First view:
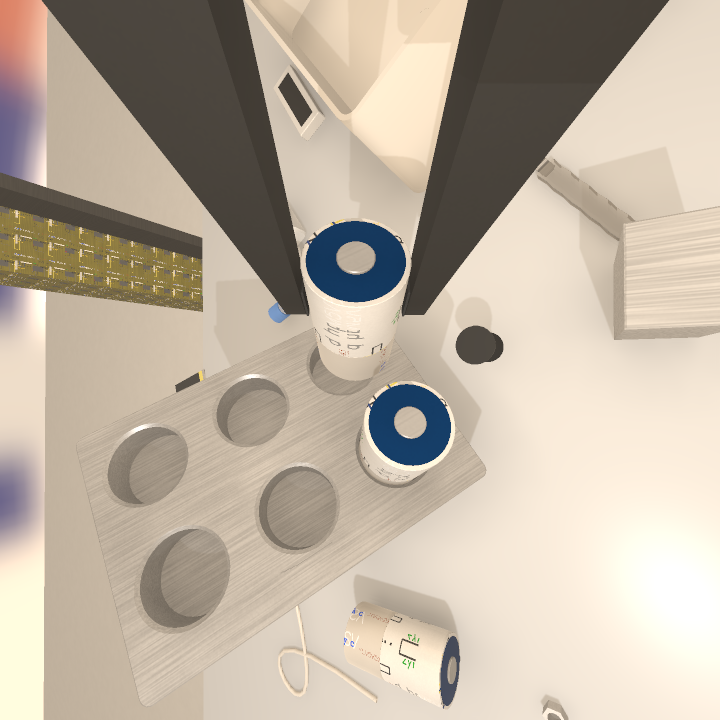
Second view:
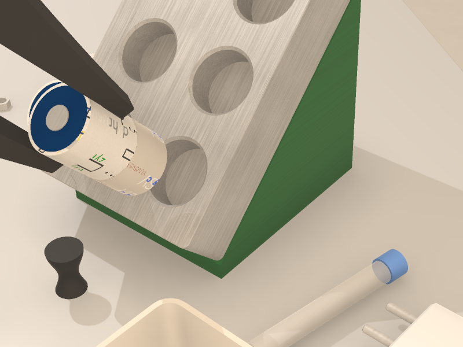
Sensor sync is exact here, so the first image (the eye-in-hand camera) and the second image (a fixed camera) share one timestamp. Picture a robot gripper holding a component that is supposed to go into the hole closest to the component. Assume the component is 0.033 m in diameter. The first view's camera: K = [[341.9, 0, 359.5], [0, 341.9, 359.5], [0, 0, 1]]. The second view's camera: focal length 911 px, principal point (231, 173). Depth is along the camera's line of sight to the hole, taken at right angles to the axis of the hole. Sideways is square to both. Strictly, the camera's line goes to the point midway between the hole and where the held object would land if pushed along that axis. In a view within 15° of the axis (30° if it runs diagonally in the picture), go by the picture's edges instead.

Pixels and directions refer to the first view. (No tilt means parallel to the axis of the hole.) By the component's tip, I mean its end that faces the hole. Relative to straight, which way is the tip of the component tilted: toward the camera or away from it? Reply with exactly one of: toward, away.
away

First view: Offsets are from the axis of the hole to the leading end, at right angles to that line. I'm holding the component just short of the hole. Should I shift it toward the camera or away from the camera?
I should shift it away from the camera.

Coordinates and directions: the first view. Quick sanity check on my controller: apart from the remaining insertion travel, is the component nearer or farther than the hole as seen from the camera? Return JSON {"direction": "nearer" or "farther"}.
{"direction": "nearer"}

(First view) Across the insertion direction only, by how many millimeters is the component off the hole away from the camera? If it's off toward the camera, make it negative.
-2.8 mm

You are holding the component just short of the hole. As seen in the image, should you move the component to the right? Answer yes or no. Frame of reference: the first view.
No

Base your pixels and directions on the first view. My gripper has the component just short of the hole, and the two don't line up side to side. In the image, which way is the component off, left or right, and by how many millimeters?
Right, 6.4 mm

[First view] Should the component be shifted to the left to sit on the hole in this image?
Yes
